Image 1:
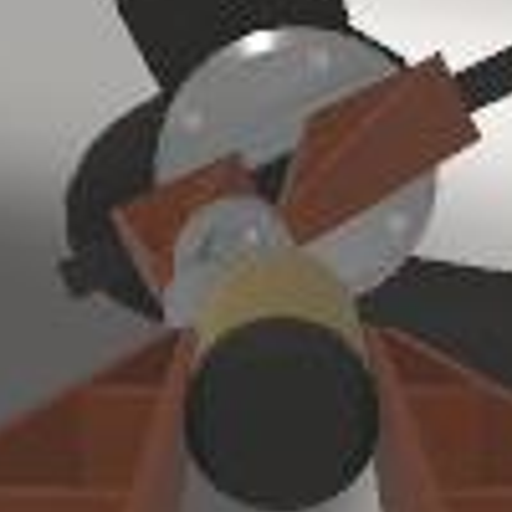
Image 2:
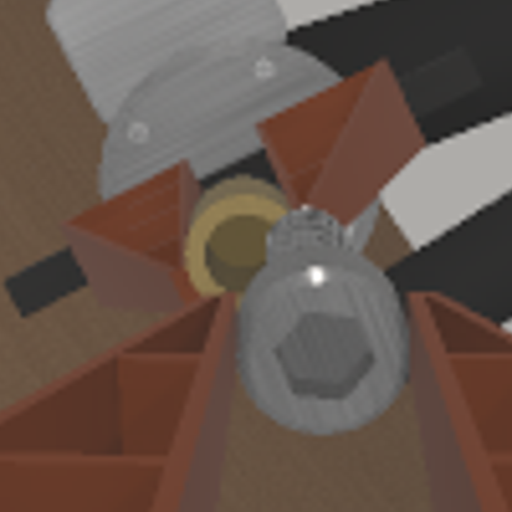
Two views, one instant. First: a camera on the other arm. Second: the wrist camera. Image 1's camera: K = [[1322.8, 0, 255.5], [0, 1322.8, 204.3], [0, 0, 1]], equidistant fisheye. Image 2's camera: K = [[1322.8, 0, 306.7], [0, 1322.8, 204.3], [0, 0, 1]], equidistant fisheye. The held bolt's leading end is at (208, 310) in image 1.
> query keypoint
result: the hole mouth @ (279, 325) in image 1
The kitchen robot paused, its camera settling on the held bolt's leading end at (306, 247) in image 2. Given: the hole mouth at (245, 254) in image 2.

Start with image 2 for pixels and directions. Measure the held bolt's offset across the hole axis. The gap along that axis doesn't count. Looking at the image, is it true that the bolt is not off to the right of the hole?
No
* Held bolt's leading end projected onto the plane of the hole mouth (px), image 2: (302, 235)
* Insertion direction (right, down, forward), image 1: [-0.01, 0.18, -0.98]
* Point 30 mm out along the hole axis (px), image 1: (278, 266)
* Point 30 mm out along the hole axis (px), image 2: (249, 291)

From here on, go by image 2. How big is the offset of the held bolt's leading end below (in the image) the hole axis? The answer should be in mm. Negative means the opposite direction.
-2.8

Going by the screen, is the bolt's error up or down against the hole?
The error is up on the screen.
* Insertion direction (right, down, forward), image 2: [-0.06, -0.12, 0.99]
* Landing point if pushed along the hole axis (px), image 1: (203, 336)

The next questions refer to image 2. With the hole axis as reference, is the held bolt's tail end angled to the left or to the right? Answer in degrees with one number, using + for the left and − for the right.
1.2

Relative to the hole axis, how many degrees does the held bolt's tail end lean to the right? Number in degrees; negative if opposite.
-1.2
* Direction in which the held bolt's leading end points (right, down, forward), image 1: [-0.07, 0.11, -0.99]

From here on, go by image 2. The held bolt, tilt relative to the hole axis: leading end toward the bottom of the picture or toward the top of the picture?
Up

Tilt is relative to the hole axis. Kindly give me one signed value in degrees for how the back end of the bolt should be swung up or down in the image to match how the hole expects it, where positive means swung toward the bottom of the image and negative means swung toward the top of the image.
-5.2°
